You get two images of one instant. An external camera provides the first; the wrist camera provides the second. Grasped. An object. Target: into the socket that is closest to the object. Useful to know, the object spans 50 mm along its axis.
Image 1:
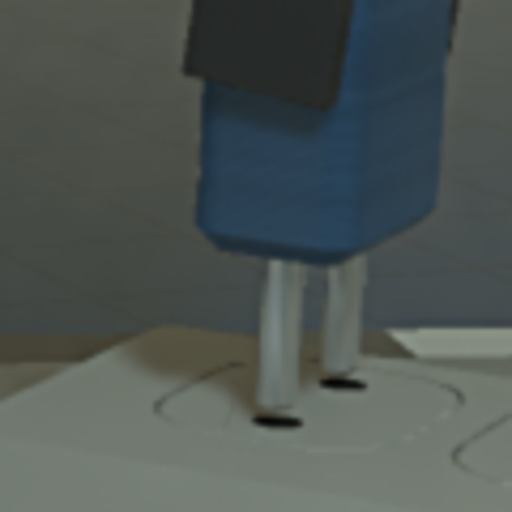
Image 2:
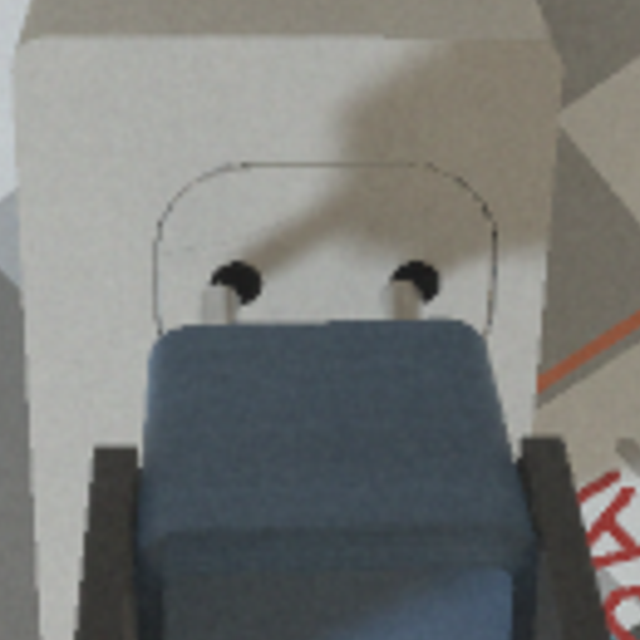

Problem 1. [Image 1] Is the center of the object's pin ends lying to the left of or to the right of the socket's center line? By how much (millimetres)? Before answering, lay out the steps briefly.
Tip at [307, 387], socket at [310, 402]
Gap along the axis ≈ 2.2 mm
Pushed straight in, it lands at [306, 406]
Its miss has a component of 3.6 px to the left
Scale that way ≈ 9.14 px/mm
Offset = 3.6 / 9.14 = 0.4 mm
So: Left, 0.4 mm

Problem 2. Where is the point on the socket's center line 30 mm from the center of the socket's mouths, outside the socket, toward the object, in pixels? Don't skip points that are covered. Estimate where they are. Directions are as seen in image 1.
[324, 134]

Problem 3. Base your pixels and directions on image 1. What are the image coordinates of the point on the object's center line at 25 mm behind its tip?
[321, 163]

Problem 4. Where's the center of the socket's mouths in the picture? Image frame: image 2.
[325, 284]

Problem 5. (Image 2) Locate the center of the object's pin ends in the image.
[309, 297]

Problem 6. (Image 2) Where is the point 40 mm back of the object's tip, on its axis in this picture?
[330, 553]

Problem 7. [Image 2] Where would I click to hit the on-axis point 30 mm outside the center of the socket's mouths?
[342, 457]

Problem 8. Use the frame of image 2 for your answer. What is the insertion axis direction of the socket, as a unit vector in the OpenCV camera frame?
[-0.03, -0.39, 0.92]

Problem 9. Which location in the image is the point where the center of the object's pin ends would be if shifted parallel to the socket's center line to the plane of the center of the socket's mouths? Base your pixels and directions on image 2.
[308, 286]
